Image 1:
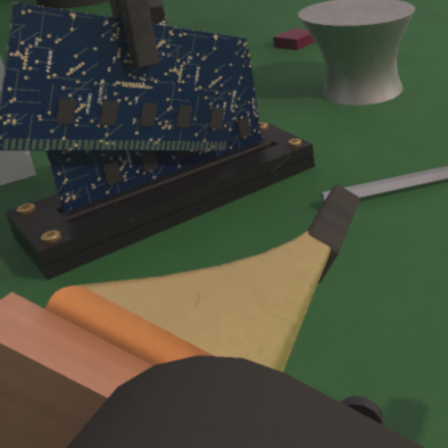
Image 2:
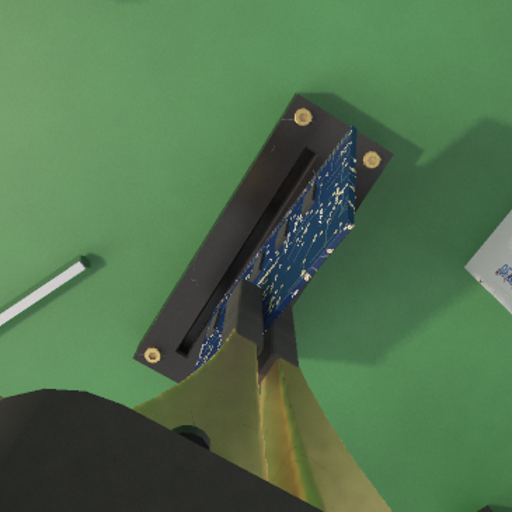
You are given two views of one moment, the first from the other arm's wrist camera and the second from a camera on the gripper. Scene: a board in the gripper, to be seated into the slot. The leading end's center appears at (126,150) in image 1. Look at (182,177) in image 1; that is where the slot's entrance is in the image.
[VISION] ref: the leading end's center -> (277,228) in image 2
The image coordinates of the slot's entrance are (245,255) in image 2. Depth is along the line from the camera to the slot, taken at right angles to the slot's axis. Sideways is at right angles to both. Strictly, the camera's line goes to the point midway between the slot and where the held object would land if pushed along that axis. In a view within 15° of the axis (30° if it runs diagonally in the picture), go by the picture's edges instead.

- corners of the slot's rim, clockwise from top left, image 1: (66,218), (271,141), (276,143), (70,221)
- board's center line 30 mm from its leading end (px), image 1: (138,72)
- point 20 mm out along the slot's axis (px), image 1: (173,132)
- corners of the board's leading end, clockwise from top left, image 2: (348,130), (352,133), (220,307), (216,305)
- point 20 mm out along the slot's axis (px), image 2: (243,276)
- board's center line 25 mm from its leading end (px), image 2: (265,280)
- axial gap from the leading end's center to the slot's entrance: 18.4 mm
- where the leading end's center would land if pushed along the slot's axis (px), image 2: (276,213)
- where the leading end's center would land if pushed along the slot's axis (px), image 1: (136,193)
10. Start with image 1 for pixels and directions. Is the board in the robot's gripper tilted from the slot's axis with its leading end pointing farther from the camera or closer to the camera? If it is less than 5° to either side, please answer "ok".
closer
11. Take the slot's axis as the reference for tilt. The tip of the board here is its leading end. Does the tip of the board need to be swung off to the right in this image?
Yes.
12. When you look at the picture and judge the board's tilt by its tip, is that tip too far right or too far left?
The tip is too far left.
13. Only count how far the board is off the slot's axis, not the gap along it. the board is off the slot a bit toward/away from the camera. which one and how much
toward, 4.8 mm
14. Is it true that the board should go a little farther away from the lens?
Yes
